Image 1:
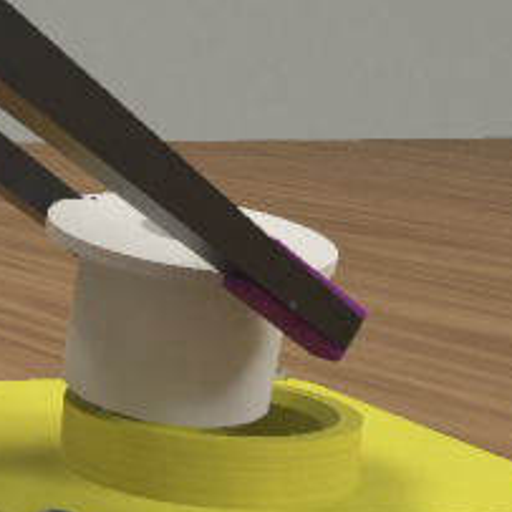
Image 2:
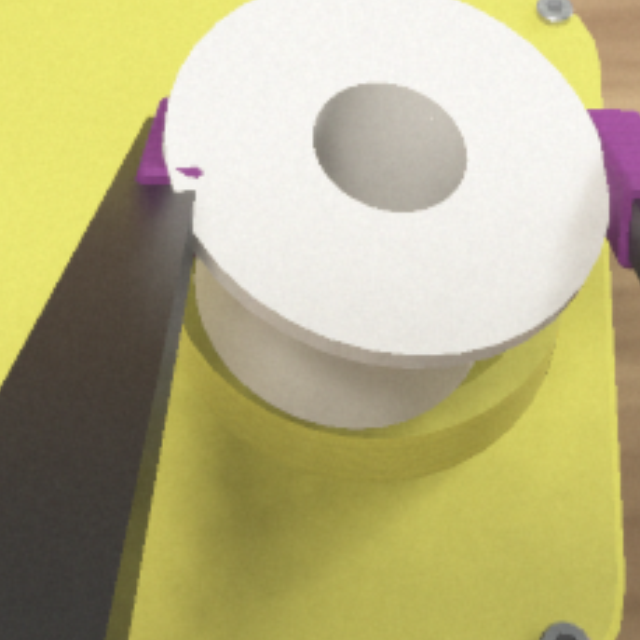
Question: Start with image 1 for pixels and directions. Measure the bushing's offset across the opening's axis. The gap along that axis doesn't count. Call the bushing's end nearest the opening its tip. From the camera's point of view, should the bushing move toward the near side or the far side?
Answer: Toward the far side.
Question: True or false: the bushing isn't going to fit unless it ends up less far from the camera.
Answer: False
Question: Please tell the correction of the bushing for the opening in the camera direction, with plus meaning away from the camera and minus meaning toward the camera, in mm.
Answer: +1.5 mm
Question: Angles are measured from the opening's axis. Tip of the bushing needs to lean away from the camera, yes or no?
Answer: No
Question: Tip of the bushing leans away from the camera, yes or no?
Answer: Yes
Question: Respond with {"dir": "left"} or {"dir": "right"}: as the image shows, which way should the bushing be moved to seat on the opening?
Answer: {"dir": "right"}
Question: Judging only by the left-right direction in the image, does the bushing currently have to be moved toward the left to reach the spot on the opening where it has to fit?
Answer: No
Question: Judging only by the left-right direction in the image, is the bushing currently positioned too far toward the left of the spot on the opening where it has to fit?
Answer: Yes
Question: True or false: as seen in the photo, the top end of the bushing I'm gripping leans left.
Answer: False
